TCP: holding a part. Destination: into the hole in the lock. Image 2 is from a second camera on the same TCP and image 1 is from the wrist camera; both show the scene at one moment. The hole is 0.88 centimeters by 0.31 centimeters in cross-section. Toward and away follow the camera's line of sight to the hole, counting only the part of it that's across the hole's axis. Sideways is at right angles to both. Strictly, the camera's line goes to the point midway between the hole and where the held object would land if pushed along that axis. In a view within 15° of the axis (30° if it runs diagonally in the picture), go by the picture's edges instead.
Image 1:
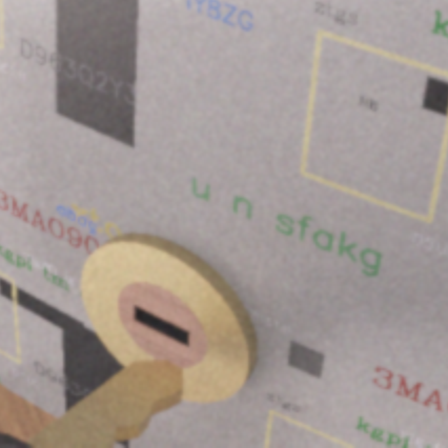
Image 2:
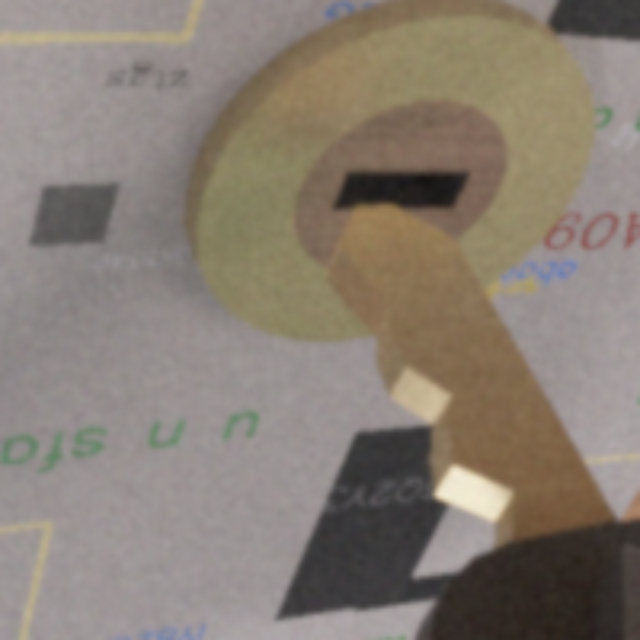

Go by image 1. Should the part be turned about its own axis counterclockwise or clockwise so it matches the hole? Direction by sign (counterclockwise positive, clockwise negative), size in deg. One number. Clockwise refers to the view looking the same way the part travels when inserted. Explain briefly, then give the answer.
Across its tip, its midline runs from (166, 366) to (181, 375)
Matched to the hole, that would run from (166, 366) to (181, 375)
So it's rolled about 0°
Final answer: 0

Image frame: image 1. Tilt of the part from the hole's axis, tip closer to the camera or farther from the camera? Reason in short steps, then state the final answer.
If it were straight, the part would be seen about 55° from end-on
It's seen about 52° from end-on
Its rear end leans 55 - 52 = 3° closer to the camera, so its tip points farther from the camera
Final answer: Farther

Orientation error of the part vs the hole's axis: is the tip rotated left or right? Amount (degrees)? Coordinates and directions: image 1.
6 deg right

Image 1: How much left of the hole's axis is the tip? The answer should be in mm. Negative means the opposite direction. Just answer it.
-5.3
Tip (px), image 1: (173, 371)
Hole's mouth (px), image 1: (161, 325)
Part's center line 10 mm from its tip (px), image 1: (124, 410)
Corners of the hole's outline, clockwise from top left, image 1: (134, 303), (190, 331), (189, 347), (133, 320)
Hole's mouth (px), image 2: (402, 190)
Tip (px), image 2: (365, 221)
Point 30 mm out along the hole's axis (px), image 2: (621, 564)
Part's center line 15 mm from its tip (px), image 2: (477, 421)
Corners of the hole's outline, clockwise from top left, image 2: (346, 170), (471, 171), (454, 208), (331, 210)
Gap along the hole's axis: 4.7 mm
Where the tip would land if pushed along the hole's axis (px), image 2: (336, 169)
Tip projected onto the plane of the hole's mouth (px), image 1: (193, 350)

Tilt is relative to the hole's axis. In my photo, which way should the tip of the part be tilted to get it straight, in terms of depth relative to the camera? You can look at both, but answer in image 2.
Away from the camera

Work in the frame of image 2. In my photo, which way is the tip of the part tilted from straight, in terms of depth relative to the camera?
Toward the camera
